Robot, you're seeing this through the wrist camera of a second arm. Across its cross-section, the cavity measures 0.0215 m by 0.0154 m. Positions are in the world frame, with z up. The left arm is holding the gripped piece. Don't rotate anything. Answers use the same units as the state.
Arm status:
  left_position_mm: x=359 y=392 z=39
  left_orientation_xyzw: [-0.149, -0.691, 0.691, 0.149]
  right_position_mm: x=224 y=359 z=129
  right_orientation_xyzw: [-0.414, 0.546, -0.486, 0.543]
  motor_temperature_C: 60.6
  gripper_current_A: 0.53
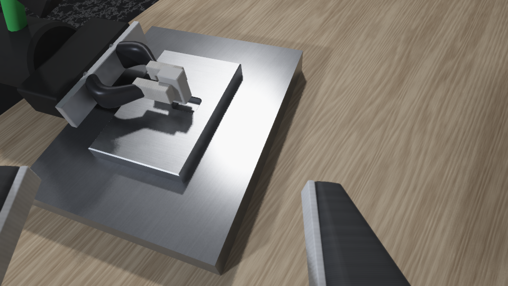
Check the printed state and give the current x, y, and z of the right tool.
x=224 y=359 z=129
